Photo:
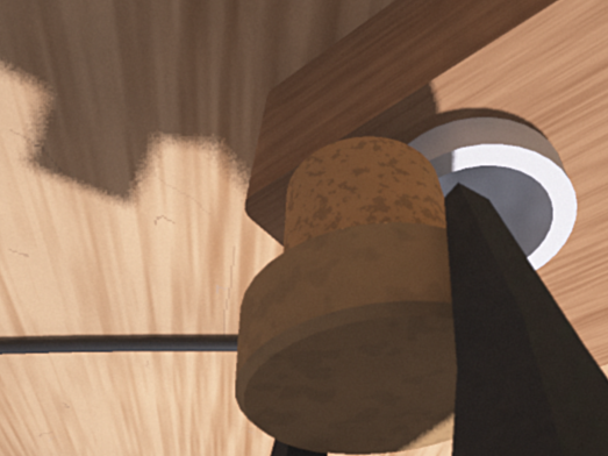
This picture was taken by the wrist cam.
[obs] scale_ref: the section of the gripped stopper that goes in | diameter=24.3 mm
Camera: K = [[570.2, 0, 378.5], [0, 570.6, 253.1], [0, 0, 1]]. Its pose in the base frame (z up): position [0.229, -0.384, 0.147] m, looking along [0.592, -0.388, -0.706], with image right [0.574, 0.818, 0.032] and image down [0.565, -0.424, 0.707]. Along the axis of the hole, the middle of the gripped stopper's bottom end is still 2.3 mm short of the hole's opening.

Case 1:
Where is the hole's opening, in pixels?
(477, 226)
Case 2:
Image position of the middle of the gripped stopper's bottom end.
(363, 198)
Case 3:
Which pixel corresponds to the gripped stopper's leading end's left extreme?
(289, 212)
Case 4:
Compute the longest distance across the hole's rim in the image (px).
153 px
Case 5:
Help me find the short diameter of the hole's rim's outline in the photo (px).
109 px
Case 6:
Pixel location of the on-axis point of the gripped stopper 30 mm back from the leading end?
(385, 376)
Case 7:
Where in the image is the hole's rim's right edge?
(553, 216)
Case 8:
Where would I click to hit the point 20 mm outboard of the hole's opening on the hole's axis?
(499, 323)
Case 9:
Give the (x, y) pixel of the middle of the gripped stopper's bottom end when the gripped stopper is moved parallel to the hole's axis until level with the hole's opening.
(363, 189)
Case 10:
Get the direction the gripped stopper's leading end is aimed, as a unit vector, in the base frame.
[-0.10, -0.02, -1.00]
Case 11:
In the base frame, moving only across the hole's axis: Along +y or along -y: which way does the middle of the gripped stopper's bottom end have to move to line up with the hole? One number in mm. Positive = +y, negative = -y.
+10.4
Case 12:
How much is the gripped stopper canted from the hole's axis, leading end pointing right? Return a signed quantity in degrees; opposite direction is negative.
-3.4
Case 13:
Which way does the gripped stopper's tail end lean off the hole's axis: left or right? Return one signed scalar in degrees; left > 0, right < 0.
-3.4
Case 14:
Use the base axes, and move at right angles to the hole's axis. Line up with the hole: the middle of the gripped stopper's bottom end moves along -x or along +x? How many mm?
+x, 17.4 mm
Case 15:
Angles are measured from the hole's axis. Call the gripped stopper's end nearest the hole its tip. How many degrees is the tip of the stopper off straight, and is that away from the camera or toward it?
4.5°, toward the camera
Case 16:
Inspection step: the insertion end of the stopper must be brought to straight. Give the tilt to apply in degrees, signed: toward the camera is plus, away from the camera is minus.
-4.5°
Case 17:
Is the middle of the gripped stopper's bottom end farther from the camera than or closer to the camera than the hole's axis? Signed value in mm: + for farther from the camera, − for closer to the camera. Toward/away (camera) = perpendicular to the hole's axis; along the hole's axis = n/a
-11.0
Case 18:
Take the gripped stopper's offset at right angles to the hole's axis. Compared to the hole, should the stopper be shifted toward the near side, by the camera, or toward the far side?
Toward the far side, 11.0 mm.
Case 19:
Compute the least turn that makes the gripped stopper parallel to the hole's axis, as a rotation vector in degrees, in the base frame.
[1, -6, 0]
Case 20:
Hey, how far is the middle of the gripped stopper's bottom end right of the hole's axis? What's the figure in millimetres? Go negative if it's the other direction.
-17.0
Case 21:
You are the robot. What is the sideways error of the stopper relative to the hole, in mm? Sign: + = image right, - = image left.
-17.0 mm
